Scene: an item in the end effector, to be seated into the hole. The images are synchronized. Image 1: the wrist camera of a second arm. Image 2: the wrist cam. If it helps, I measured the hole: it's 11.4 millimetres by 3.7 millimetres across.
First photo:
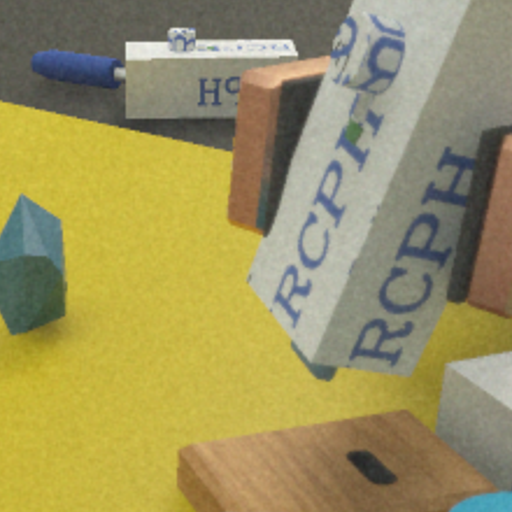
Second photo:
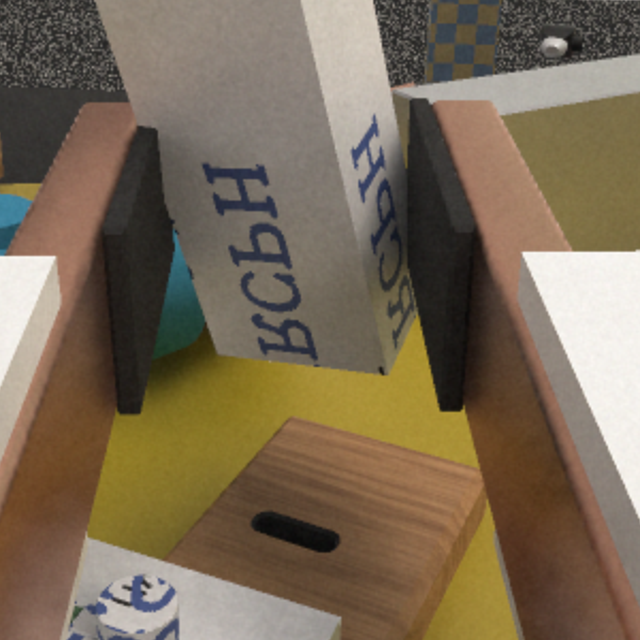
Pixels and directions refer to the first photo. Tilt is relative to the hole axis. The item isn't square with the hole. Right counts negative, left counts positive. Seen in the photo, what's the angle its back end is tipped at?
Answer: -18°
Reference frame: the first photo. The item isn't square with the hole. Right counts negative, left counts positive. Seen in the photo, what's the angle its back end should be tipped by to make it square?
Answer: 18°
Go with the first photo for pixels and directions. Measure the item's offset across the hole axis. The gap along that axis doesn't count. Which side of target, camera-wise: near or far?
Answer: Near.
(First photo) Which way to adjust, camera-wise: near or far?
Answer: Far.
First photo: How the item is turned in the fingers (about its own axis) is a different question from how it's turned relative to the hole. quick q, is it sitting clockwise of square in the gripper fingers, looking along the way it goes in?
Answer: yes
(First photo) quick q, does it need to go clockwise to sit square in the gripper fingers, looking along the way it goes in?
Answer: no
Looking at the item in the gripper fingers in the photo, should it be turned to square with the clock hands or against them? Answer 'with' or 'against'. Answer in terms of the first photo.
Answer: against
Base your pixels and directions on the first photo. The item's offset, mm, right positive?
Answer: -11.1 mm
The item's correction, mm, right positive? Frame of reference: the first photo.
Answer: 11.1 mm
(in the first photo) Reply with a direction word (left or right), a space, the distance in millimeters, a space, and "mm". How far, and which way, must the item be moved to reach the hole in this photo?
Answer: right 11.1 mm
